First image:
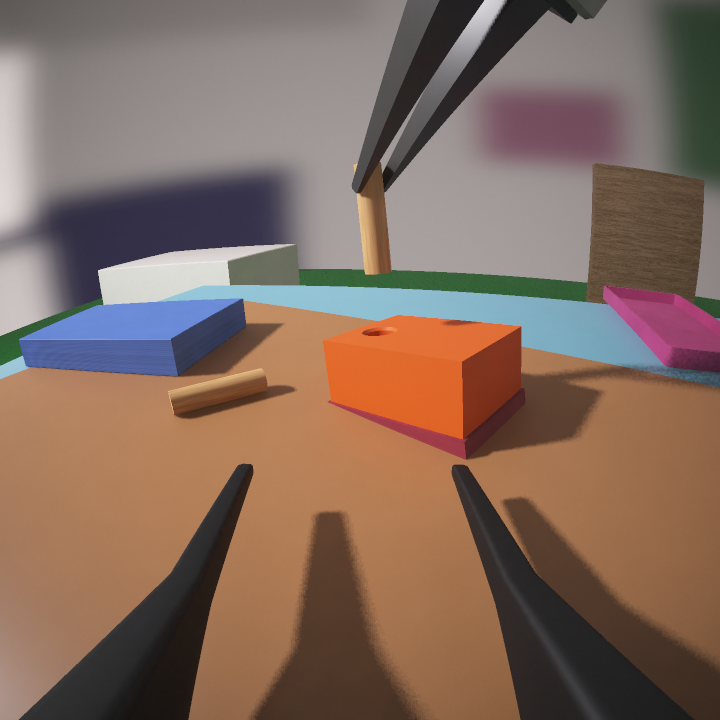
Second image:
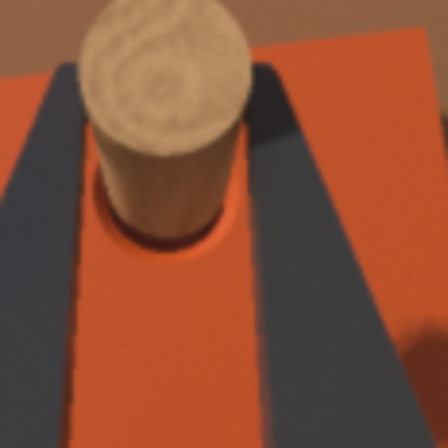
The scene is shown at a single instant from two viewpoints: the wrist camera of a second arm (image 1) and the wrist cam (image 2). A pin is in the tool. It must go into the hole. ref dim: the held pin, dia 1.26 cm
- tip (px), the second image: (167, 175)
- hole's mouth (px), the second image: (166, 189)
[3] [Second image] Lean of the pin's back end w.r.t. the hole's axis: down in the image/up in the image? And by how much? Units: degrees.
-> down, 1°
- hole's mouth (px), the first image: (379, 331)
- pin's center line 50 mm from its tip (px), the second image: (165, 73)
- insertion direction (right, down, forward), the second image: [0.00, 0.22, 0.98]
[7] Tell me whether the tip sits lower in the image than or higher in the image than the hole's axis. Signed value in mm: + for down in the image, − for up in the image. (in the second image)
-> 3.1
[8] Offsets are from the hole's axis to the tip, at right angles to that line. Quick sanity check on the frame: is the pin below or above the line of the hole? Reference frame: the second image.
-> Below
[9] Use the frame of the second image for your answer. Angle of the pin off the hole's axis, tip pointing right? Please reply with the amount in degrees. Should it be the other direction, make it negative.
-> 0
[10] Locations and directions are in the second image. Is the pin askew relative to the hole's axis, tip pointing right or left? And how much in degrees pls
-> 0°
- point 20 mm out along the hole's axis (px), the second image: (166, 160)
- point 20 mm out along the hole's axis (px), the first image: (375, 290)
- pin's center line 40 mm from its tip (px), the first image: (369, 187)
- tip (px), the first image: (378, 272)
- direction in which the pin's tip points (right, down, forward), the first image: [0.10, 0.94, 0.31]
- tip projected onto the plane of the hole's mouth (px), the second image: (167, 215)
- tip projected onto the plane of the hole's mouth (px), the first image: (384, 331)
